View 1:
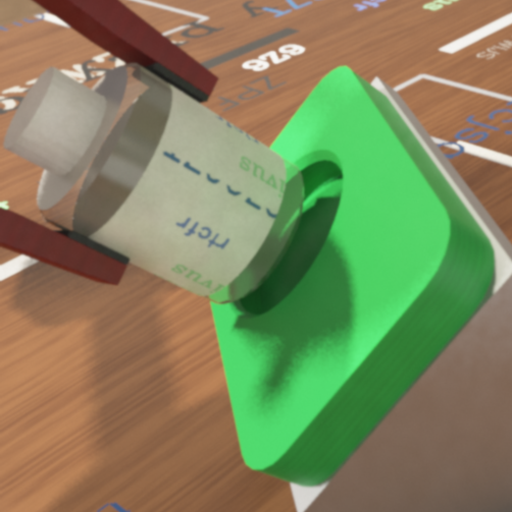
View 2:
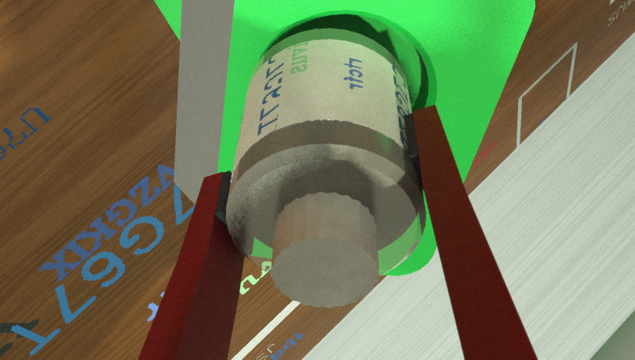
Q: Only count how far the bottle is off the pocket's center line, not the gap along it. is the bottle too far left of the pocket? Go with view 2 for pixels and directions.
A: yes

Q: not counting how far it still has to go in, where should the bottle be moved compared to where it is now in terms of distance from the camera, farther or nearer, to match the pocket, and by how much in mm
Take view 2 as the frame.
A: farther, 2.4 mm

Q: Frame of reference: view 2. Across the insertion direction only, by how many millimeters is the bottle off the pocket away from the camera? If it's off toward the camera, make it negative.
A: -2.4 mm

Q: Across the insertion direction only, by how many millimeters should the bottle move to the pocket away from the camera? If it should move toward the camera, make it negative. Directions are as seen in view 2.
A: +2.4 mm
